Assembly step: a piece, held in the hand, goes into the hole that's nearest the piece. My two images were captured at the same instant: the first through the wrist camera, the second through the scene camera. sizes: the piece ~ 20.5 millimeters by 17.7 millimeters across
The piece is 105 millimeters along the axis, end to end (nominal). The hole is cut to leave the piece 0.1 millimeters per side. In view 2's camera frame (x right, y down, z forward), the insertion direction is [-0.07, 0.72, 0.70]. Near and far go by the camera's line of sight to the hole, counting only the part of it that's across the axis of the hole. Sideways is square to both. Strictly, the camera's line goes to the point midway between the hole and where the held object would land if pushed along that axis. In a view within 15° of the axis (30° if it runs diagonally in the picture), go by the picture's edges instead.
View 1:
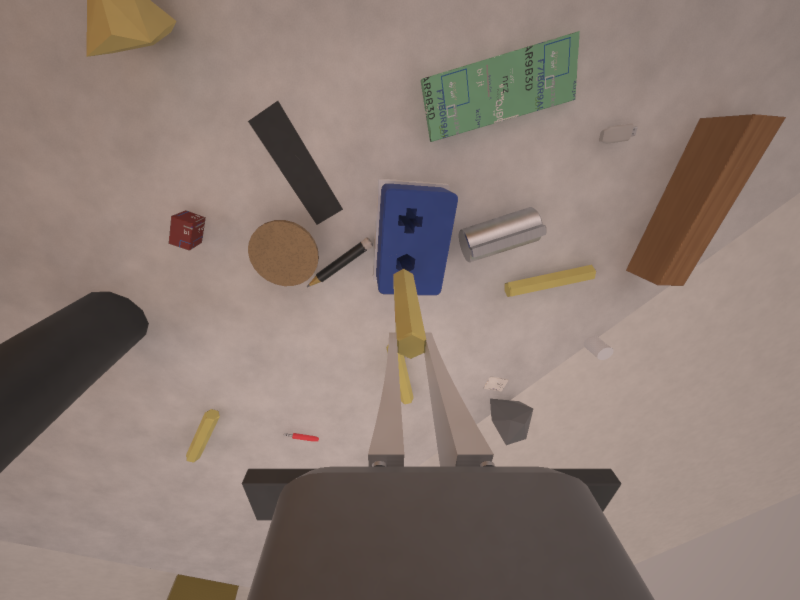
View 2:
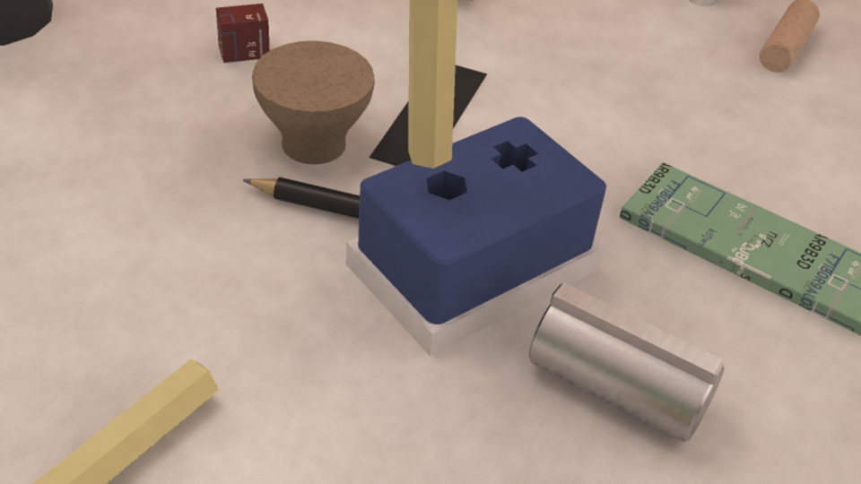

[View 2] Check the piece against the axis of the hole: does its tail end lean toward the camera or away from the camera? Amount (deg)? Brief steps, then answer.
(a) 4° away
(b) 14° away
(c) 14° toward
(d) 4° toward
Leading end at (429, 157)
50 mm back along its center line: (432, 58)
If it were straight, that would be at (438, 63)
The difference has a component of 5.2 px away from the camera
At about 1.37 px/mm, that's 5.2 / 1.37 = 3.8 mm
Its tail end leans asin(3.8 / 50) = 4° that way, so its leading end points toward the camera
Final answer: a
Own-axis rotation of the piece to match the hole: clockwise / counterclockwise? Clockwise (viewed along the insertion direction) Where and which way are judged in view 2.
Clockwise
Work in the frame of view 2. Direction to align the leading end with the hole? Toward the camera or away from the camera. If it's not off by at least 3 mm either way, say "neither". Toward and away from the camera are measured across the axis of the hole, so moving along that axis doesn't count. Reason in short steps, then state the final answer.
View 2: leading end at (429, 157), hole at (446, 185)
View 1: leading end at (403, 278), hole at (405, 263)
Let g be the gap along the axis, d the offset away from view 2's camera, and s the offset to the right in view 2
s ≈ -8.9 mm
In view 2 it looks 11.6 mm out along the axis: 0.76 g + 0.65 d + 0.01 s = 11.6
In view 1 it looks 11.6 mm out along the axis: 0.38 g - 0.86 d - 0.35 s = 11.6
Solving: g = 17.3 mm, d = -2.2 mm
Final answer: neither
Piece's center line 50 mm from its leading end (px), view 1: (406, 304)
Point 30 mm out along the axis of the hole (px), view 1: (410, 276)
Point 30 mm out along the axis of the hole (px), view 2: (452, 133)
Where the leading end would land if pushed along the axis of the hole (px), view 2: (427, 186)
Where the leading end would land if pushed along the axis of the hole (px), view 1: (400, 271)
